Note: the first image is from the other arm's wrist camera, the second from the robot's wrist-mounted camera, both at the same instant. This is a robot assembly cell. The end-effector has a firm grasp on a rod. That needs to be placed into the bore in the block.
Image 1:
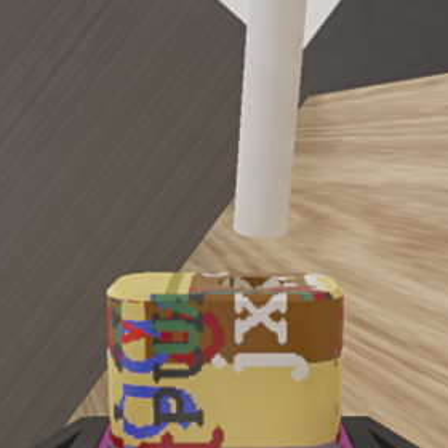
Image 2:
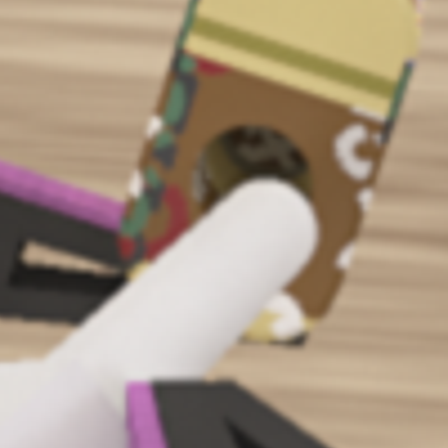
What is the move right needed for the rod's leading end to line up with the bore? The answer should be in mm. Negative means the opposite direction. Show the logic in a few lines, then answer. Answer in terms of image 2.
Leading end at (268, 229), bore at (252, 182)
Gap along the axis ≈ 6.5 mm
Pushed straight in, it lands at (275, 206)
Its miss has a component of 22.9 px right
Scale that way ≈ 13.69 px/mm
Offset = 22.9 / 13.69 = 1.7 mm
=> -1.7

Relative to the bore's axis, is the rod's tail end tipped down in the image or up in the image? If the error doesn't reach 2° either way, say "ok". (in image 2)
ok

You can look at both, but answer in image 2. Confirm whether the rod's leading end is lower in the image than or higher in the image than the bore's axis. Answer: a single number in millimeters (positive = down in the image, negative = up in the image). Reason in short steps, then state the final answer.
Leading end at (268, 229), bore at (252, 182)
Gap along the axis ≈ 6.5 mm
Pushed straight in, it lands at (275, 206)
Its miss has a component of 22.9 px down in the image
Scale that way ≈ 13.37 px/mm
Offset = 22.9 / 13.37 = 1.7 mm
=> 1.7
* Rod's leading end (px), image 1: (260, 230)
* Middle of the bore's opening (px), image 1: (251, 282)
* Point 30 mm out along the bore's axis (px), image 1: (253, 43)
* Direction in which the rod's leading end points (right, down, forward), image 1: [-0.07, 0.95, 0.30]
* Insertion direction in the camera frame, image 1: [0.00, 0.99, 0.14]
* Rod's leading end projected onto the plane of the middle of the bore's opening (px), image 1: (259, 279)

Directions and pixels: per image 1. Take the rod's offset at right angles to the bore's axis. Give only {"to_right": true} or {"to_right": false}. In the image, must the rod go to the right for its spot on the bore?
{"to_right": false}

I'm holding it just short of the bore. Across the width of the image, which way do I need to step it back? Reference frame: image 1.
To the left.

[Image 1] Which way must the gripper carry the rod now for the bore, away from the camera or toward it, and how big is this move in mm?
Toward the camera, 2.1 mm.
